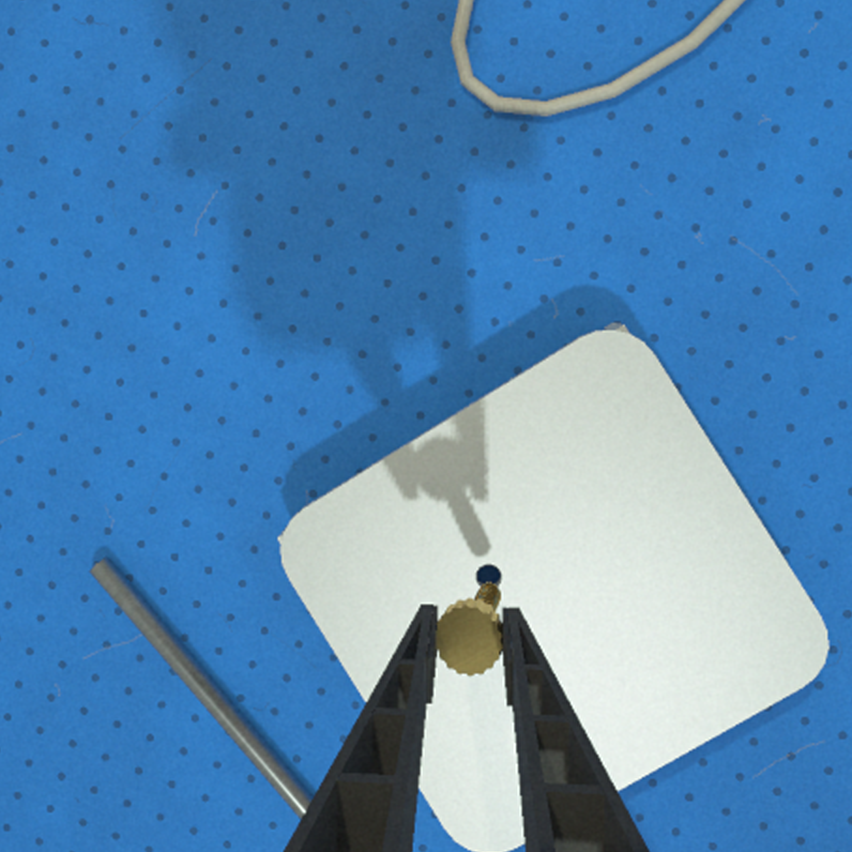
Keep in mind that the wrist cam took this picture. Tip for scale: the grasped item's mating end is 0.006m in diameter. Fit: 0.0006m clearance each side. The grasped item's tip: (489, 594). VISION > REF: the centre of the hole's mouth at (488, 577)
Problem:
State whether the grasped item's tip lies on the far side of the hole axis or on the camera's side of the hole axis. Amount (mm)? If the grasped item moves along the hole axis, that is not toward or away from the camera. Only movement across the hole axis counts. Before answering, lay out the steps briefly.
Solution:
Tip at (489, 594), hole at (488, 577)
Gap along the axis ≈ 13.6 mm
Pushed straight in, it lands at (488, 574)
Its miss has a component of 2.1 px towards the camera
Scale that way ≈ 3.69 px/mm
Offset = 2.1 / 3.69 = 0.6 mm
Answer: Camera's side, 0.6 mm
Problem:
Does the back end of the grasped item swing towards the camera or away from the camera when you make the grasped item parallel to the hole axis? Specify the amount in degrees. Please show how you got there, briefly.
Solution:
Tip at (489, 594)
30 mm back along its center line: (471, 633)
If it were straight, that would be at (493, 648)
The difference has a component of 14.8 px towards the camera
At about 4.64 px/mm, that's 14.8 / 4.64 = 3.2 mm
Its back end leans asin(3.2 / 30) = 6° that way, so its tip points away from the camera
Answer: Away, 6°
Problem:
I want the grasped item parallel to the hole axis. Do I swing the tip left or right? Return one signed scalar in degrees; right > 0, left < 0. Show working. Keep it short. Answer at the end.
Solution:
Tip at (489, 594)
30 mm back along its center line: (471, 633)
If it were straight, that would be at (493, 648)
The difference has a component of 20.9 px left
At about 4.71 px/mm, that's 20.9 / 4.71 = 4.4 mm
Its back end leans asin(4.4 / 30) = 8° that way, so its tip points right
Answer: -8
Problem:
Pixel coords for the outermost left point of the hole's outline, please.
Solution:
(475, 577)
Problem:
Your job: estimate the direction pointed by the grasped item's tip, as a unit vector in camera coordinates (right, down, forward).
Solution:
[0.23, 0.07, 0.97]
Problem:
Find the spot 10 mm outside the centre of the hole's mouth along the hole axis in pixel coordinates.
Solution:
(489, 591)
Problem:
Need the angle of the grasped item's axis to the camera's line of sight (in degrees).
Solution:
17°
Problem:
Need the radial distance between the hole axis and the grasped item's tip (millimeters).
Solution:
0.6 mm
